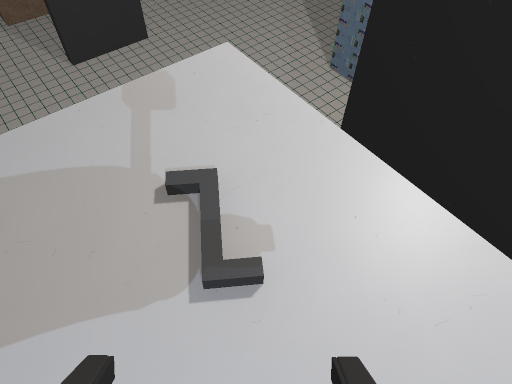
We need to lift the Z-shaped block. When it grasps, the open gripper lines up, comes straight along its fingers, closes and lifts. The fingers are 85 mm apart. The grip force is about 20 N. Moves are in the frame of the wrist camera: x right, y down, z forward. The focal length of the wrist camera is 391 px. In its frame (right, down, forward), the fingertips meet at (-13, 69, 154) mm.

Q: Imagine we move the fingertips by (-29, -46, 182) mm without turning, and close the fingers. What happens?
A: It's held firmly, and lifts cleanly.

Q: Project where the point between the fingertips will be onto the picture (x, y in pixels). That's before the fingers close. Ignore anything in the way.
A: (206, 218)

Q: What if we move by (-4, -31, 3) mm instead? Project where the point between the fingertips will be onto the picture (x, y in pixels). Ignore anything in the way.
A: (215, 286)

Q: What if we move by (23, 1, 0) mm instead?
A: (282, 369)

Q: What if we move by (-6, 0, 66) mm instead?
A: (222, 314)

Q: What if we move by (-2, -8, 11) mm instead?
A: (221, 336)

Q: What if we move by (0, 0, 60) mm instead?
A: (232, 318)

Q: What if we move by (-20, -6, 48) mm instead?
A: (192, 314)

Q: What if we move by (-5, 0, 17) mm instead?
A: (216, 349)
